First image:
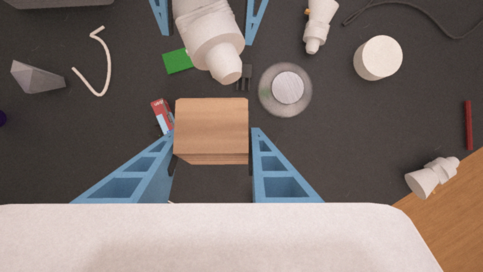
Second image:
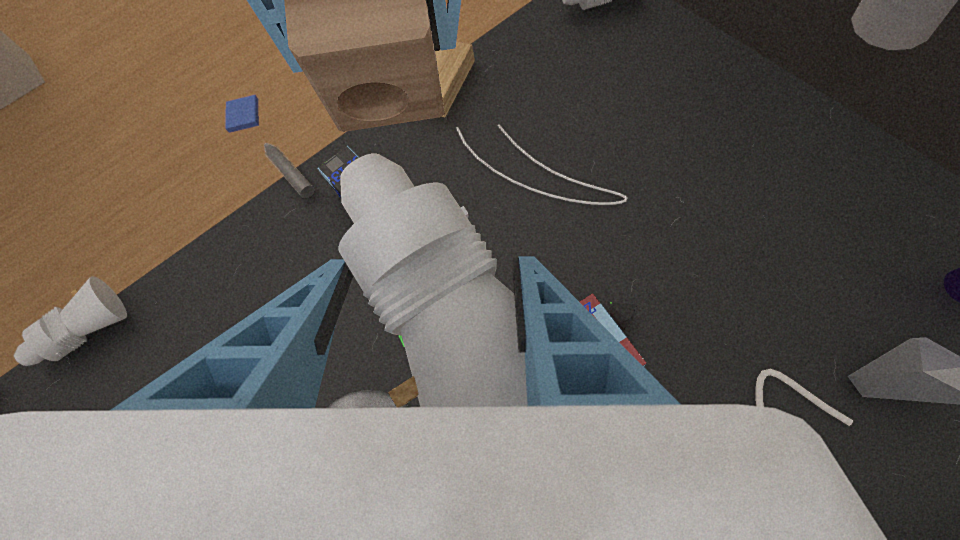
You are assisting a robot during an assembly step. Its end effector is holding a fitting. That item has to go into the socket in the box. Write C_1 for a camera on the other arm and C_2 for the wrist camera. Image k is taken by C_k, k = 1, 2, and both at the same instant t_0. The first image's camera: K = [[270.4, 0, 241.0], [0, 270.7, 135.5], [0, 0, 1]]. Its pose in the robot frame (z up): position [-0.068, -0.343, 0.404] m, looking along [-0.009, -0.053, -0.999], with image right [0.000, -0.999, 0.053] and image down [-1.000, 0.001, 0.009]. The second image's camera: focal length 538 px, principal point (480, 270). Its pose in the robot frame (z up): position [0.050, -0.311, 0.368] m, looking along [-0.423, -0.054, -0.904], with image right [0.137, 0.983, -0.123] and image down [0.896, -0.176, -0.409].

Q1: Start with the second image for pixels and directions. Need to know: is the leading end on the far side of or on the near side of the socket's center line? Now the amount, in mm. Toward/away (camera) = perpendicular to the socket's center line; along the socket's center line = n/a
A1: 1.4 mm to the near side

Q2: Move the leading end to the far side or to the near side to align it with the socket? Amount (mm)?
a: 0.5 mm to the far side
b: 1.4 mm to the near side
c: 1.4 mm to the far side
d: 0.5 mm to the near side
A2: c

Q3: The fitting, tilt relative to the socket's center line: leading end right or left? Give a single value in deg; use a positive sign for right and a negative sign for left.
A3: -24

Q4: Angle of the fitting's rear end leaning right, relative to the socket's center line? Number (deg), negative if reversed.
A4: 24

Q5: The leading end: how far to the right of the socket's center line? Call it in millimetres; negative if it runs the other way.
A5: -5.2

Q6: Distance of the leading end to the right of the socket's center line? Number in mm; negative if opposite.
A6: -5.2
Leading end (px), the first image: (231, 78)
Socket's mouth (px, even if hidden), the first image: (222, 113)
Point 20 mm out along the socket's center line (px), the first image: (222, 79)
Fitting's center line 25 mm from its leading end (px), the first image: (213, 41)
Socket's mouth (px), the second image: (373, 103)
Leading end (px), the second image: (361, 168)
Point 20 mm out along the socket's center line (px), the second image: (381, 170)
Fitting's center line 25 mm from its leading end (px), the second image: (410, 246)
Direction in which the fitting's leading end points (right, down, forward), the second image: [-0.54, -0.83, 0.16]
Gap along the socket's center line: 19.6 mm
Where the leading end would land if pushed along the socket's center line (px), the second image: (353, 101)
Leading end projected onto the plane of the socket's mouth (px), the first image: (231, 112)
